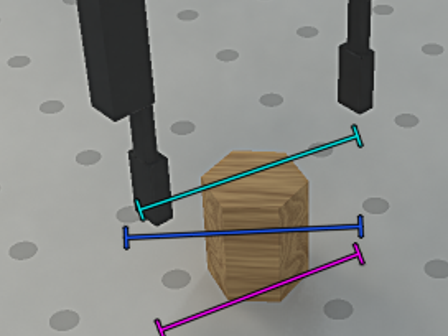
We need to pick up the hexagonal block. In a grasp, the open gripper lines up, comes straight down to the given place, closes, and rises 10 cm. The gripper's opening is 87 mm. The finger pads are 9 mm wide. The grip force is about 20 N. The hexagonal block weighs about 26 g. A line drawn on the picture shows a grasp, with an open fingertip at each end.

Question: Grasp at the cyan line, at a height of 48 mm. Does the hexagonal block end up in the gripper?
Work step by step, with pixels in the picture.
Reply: Open fingertips: (140, 209) and (357, 136)
Way in: clear.
Between the pads: nothing. They close 4 mm short of it.
Answer: No
